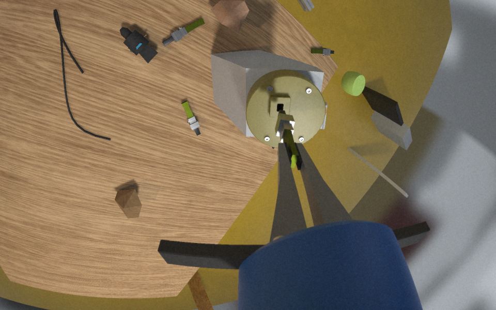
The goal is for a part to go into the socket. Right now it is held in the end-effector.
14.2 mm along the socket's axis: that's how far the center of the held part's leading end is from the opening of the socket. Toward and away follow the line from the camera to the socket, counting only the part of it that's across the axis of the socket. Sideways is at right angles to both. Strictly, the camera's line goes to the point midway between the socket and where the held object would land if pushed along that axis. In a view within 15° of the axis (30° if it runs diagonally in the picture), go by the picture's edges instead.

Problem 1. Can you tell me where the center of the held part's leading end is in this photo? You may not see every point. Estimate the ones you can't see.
(281, 113)

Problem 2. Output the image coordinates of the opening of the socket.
(280, 107)

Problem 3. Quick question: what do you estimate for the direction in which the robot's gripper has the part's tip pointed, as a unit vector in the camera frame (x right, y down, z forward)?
[0.02, -0.62, 0.79]

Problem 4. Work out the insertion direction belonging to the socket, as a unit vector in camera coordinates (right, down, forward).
[0.01, -0.60, 0.80]

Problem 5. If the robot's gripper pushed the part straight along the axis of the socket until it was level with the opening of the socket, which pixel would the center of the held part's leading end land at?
(279, 106)

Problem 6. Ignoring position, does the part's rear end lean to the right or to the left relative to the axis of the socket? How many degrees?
left, 1 deg

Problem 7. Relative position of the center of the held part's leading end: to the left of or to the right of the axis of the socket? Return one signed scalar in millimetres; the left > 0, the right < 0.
+0.6

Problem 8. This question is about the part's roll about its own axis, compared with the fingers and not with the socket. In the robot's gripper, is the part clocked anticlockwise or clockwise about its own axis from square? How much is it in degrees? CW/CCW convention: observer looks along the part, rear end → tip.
Unclear from this view: somewhere between 20 deg clockwise and 14 deg anticlockwise. A closer look or another angle would help.

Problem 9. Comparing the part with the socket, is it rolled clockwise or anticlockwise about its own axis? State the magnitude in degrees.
Can't tell exactly from this view: probably between 37 deg clockwise and 3 deg clockwise. A closer look or another angle would help.

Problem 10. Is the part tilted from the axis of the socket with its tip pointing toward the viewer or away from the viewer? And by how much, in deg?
toward, 1 deg
